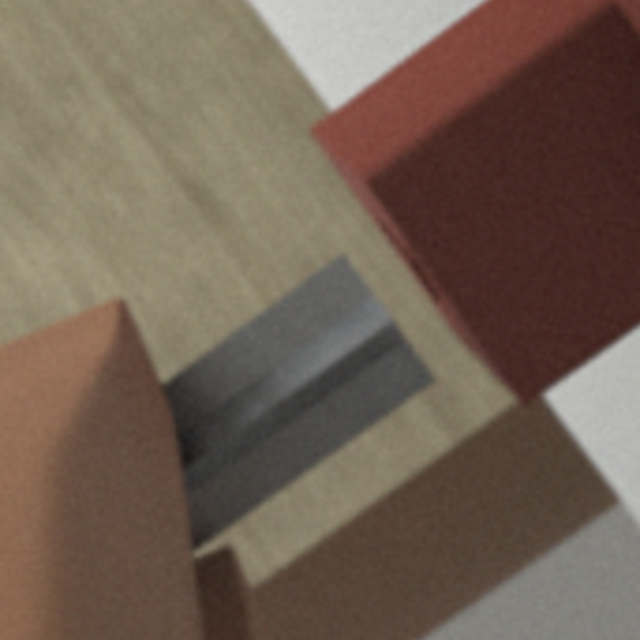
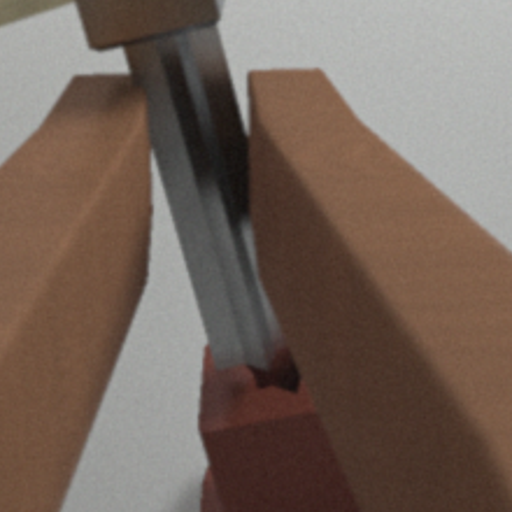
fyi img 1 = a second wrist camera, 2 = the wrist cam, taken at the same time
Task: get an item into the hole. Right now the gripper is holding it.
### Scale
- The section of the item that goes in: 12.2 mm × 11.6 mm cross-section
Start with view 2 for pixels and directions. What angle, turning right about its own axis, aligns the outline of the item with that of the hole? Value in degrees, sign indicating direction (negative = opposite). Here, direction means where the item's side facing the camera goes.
2
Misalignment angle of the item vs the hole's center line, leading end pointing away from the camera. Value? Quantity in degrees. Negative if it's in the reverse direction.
0
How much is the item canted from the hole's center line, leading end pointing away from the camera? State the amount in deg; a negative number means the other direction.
0
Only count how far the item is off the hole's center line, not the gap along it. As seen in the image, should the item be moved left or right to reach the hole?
Right
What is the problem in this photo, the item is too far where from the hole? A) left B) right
A
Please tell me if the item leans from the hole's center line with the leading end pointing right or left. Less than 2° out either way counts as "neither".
neither
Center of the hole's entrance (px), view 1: (411, 262)
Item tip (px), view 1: (388, 315)
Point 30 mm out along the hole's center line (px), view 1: (100, 486)
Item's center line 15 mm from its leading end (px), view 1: (232, 427)
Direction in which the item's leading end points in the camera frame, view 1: [0.80, -0.59, -0.10]
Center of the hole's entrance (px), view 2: (280, 369)
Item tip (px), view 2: (255, 347)
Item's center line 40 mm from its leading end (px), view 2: (178, 73)
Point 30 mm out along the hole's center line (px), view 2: (224, 168)
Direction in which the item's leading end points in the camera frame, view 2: [0.26, 0.94, 0.24]
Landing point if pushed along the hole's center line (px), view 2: (262, 372)
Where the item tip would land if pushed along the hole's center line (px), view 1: (428, 286)
